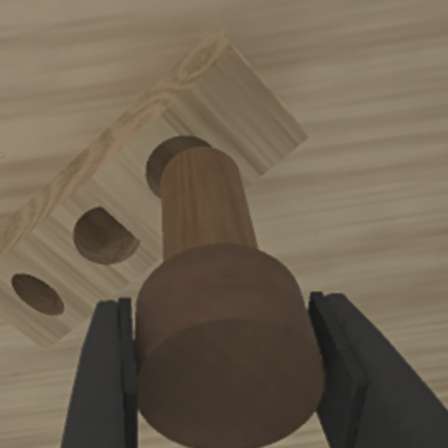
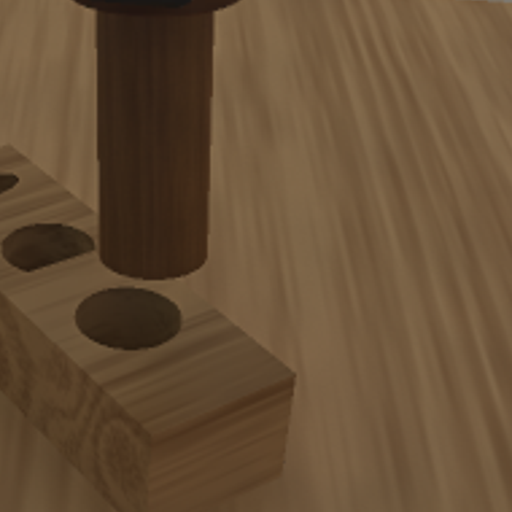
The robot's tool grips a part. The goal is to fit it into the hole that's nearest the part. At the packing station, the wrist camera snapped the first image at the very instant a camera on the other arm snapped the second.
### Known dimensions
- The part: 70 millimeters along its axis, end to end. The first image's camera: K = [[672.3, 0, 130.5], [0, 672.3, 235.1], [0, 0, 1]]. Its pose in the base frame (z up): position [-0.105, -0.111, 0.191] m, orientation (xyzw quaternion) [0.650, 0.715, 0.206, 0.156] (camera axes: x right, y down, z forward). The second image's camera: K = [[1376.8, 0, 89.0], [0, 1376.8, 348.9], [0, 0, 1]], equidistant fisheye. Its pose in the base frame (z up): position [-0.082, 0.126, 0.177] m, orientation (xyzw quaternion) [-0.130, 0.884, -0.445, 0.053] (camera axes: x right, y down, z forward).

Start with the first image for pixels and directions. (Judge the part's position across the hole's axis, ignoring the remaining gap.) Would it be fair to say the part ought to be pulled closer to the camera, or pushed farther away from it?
pushed
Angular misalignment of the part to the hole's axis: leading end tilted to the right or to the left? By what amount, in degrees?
Right, 4°
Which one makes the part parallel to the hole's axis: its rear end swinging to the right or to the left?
Right
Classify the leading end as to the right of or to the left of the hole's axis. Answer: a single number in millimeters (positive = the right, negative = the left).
4
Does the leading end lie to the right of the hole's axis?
Yes
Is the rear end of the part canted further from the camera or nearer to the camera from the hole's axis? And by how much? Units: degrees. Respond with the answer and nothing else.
Further, 1°
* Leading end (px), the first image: (200, 183)
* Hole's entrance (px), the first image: (183, 171)
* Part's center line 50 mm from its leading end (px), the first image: (218, 311)
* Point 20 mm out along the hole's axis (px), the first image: (192, 204)
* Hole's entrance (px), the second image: (128, 317)
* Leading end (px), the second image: (153, 253)
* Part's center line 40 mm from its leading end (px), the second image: (154, 45)
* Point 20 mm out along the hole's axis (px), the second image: (132, 228)
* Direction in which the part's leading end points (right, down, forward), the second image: [0.01, 0.84, 0.54]
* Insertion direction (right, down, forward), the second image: [-0.02, 0.80, 0.60]
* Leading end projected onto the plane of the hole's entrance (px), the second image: (148, 327)
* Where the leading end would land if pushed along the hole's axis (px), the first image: (192, 156)
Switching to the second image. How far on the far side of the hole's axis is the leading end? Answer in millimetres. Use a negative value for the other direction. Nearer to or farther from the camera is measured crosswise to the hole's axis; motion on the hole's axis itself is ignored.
-3
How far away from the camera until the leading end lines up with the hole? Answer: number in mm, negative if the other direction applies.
3
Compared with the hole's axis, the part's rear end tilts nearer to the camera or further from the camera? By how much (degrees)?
Further, 4°
